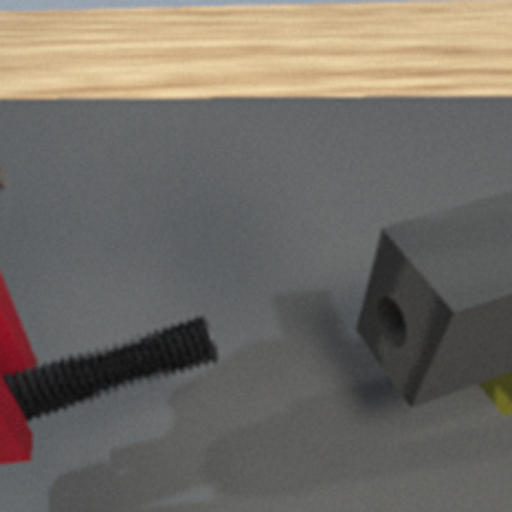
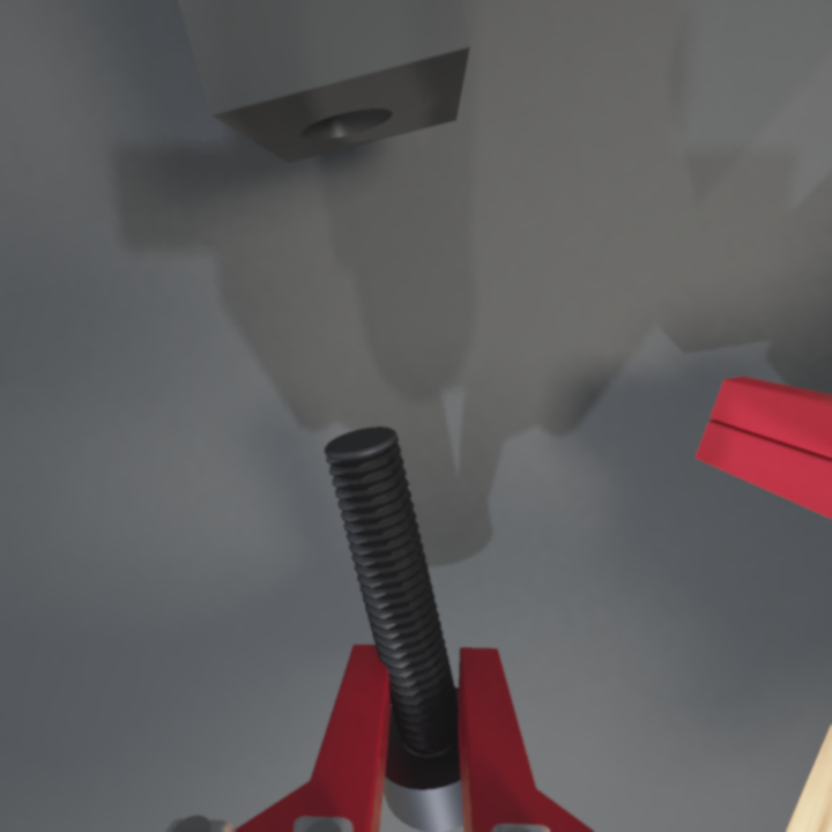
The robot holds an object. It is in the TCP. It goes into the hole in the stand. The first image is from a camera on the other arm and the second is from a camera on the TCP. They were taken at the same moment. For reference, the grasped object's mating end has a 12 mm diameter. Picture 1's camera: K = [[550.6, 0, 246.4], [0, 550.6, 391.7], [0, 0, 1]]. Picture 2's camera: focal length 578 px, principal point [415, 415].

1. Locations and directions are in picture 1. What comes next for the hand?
Shift the object 9.4 mm toward the bottom of the picture and 2.3 mm nearer to the camera. Then slide it straight in.
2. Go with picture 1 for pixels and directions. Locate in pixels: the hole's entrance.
[391, 322]
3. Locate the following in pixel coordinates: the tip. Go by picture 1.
[210, 338]
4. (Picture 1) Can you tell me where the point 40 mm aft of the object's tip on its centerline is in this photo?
[36, 391]
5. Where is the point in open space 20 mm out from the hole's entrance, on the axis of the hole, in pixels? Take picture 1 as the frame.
[318, 346]
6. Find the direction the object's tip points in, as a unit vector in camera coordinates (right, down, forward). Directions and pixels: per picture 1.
[0.93, -0.31, 0.20]
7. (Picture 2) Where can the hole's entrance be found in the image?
[347, 124]
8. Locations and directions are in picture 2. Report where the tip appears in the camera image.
[360, 439]
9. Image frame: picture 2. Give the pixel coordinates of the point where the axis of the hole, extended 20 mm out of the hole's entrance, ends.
[381, 269]
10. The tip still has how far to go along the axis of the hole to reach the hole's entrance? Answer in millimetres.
44.0 mm
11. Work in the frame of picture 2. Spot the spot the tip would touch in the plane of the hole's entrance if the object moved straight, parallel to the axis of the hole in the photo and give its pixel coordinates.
[279, 135]
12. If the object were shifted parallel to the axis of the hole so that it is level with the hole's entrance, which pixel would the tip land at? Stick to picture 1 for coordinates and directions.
[376, 287]
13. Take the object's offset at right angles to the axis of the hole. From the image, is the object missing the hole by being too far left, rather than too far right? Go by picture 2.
Yes
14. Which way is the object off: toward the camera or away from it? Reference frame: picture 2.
Toward the camera, 2.6 mm.
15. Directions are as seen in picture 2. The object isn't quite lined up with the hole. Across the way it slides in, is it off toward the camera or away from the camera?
toward
